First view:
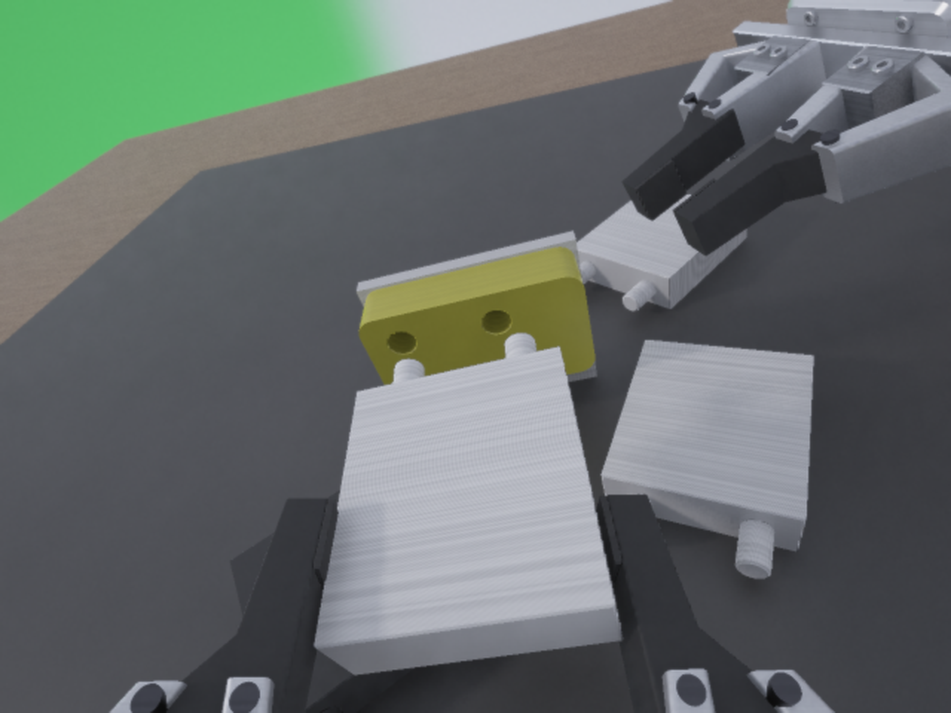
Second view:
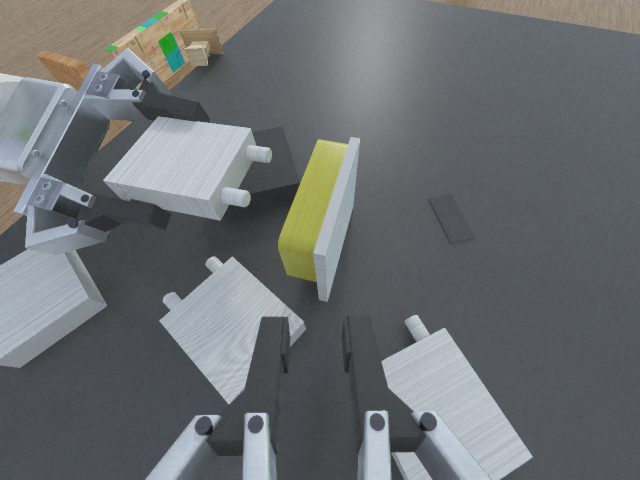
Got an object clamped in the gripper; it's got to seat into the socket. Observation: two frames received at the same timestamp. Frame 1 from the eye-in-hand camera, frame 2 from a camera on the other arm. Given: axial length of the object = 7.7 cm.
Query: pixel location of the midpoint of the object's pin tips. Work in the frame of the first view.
[463, 355]
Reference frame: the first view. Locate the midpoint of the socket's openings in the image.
[448, 333]
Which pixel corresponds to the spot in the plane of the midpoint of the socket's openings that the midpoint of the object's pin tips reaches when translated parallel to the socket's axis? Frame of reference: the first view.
[463, 305]
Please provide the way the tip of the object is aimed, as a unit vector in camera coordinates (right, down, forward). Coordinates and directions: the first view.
[-0.03, -0.69, 0.72]
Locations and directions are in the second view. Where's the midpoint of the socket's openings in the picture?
[306, 185]
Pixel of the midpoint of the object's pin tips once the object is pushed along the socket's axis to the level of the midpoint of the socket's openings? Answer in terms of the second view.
[301, 184]
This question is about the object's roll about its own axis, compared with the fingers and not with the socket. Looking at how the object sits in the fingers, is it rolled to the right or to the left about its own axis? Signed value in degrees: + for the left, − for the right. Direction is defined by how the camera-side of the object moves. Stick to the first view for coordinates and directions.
16
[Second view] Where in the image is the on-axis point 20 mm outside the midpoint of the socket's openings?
[274, 179]
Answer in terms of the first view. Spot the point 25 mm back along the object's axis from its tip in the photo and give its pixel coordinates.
[465, 423]
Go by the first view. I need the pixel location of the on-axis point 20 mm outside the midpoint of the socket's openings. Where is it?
[447, 374]
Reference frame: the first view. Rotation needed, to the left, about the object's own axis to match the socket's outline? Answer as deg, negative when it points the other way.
-1
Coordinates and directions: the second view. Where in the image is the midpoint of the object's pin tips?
[258, 176]
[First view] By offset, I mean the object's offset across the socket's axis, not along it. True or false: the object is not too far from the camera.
True
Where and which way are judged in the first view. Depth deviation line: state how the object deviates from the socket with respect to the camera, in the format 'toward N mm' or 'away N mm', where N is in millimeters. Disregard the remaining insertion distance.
toward 11.5 mm
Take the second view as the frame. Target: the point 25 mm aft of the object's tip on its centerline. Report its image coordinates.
[218, 169]
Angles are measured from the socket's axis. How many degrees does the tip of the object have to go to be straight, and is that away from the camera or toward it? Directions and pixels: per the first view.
2°, away from the camera
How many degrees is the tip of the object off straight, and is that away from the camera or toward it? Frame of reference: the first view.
2°, toward the camera
